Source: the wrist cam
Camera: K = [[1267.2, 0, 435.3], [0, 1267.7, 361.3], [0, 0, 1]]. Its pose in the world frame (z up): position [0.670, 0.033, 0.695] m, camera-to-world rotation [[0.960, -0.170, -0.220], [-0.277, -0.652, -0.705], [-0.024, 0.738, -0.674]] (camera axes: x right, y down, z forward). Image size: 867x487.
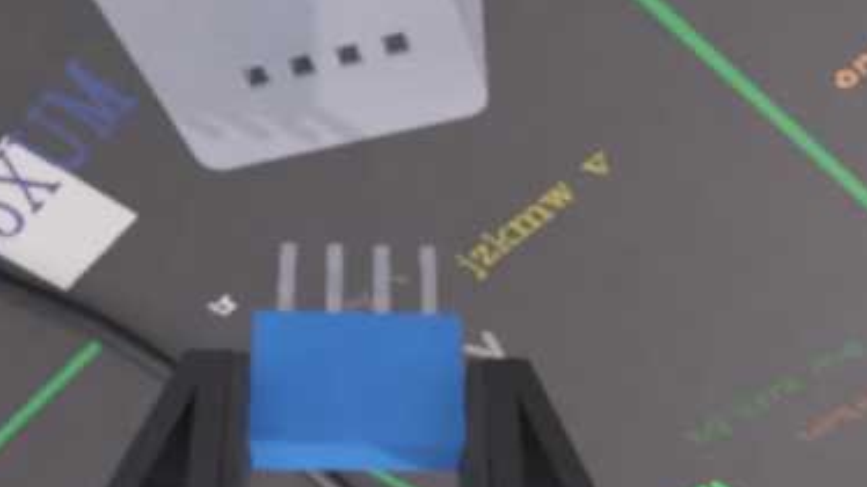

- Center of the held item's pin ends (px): (358, 249)
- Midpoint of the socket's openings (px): (324, 62)
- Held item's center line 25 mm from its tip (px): (356, 453)
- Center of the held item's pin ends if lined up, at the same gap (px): (320, 132)
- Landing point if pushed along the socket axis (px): (359, 181)
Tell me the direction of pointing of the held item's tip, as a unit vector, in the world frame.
[0.01, 0.22, -0.98]
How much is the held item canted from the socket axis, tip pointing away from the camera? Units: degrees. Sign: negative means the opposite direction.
-4
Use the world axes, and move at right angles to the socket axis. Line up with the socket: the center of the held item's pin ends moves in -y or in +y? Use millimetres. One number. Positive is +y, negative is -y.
17.9
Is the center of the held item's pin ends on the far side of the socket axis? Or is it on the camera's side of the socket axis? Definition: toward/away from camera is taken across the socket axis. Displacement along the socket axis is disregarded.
Far side
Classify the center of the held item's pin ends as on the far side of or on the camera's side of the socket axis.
Far side
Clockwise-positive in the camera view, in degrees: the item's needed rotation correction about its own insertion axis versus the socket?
-20°
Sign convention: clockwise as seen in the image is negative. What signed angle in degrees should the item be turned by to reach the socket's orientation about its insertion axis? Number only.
20
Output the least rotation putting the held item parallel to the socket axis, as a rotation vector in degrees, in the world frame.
[-4, 1, 0]
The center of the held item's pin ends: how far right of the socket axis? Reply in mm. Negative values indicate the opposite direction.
4.3
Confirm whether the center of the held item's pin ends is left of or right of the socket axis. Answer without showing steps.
Right
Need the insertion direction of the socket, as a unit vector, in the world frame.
[0.00, 0.15, -0.99]
